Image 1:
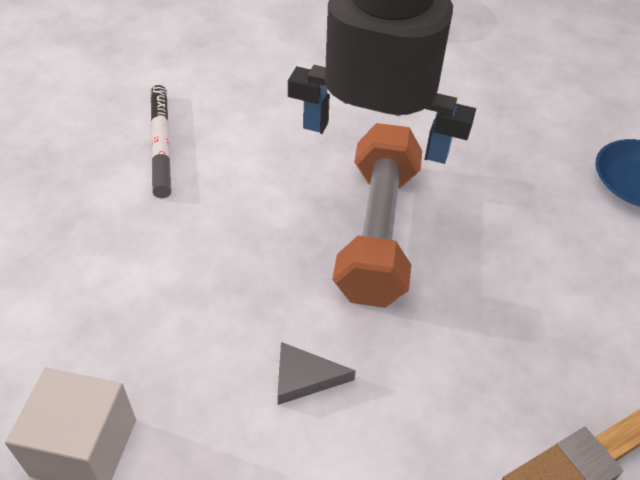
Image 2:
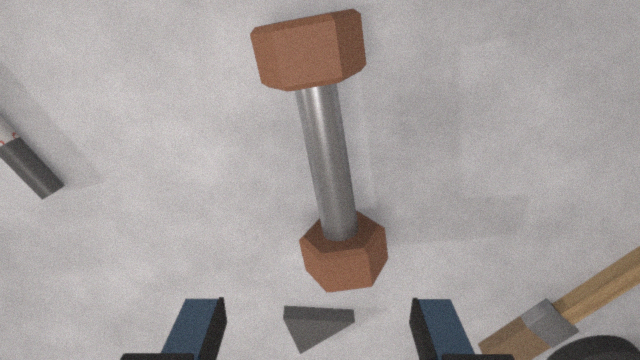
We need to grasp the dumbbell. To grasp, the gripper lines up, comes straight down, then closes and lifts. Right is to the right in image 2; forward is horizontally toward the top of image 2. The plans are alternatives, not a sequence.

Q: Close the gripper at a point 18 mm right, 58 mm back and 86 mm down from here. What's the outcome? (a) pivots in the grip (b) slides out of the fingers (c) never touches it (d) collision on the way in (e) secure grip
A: b

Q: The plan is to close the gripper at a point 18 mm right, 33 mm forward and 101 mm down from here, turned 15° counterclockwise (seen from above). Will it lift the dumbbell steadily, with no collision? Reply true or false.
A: true

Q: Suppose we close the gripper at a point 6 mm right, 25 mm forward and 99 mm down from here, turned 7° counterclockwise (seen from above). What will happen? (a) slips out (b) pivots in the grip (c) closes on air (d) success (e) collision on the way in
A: d
